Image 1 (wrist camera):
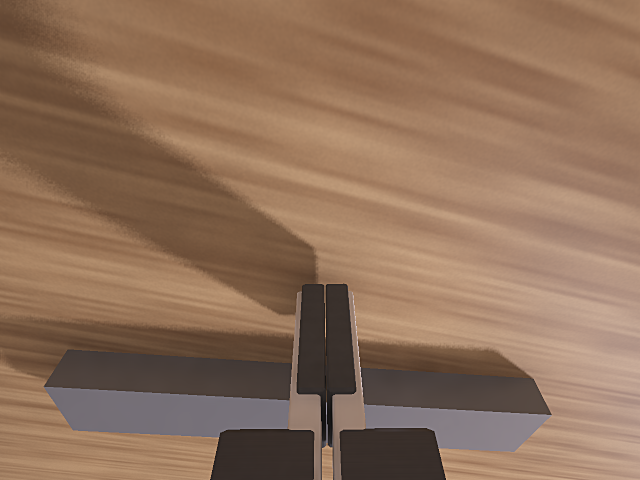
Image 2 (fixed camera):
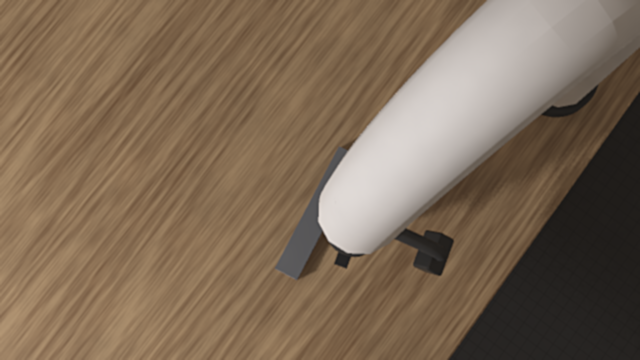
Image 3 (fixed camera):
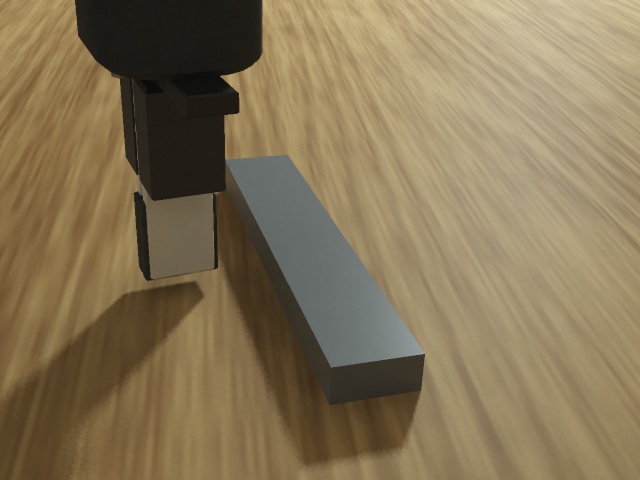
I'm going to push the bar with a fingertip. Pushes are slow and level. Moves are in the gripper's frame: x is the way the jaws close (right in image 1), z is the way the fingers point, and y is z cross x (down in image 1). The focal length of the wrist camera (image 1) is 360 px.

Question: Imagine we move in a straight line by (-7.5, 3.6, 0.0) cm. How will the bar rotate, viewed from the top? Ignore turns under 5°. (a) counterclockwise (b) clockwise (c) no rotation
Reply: a
